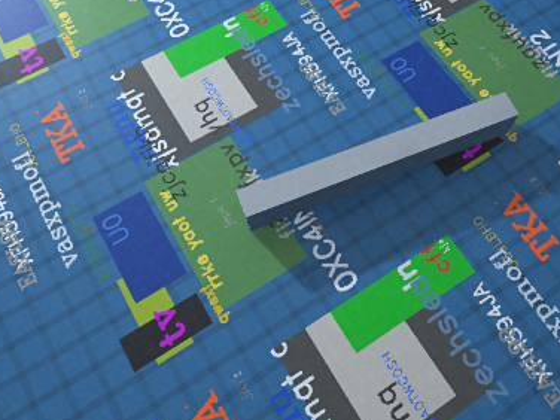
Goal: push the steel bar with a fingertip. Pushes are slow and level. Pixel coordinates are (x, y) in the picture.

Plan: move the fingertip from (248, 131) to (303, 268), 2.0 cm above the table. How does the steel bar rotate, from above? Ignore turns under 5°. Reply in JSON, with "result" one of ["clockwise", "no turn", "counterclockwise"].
{"result": "counterclockwise"}

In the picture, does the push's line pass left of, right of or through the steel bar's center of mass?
Left of it

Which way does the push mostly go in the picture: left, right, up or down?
down
